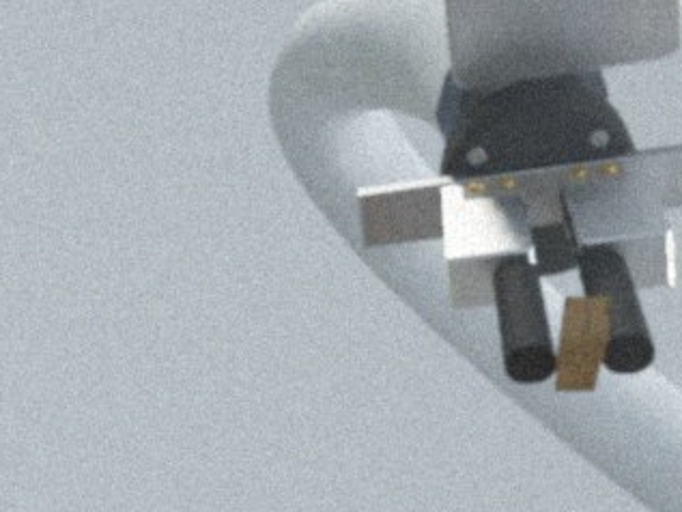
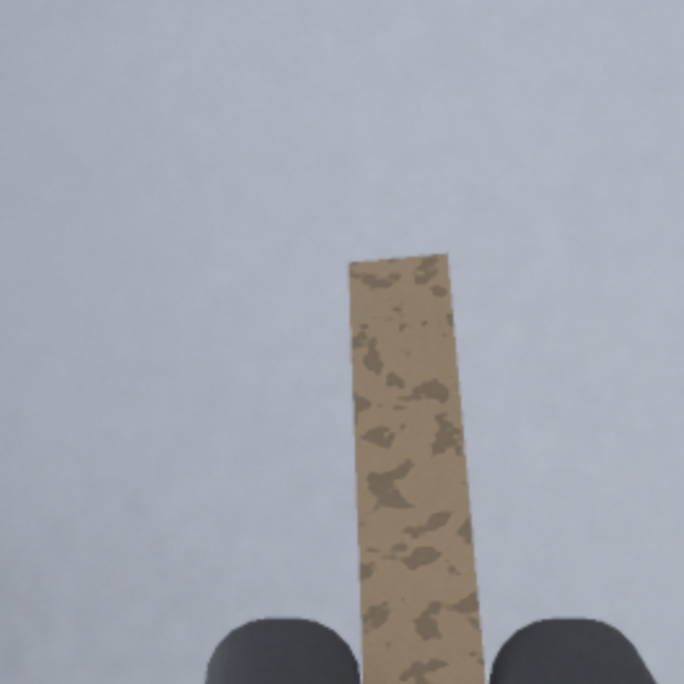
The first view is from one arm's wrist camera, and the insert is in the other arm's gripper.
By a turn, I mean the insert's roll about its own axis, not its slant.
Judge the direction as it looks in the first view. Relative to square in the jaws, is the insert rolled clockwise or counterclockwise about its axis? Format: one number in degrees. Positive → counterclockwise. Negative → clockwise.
-7
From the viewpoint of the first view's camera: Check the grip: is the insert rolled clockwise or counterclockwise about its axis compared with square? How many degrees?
clockwise, 7°
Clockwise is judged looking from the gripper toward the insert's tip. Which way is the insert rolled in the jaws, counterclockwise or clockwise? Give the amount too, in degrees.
counterclockwise, 7°
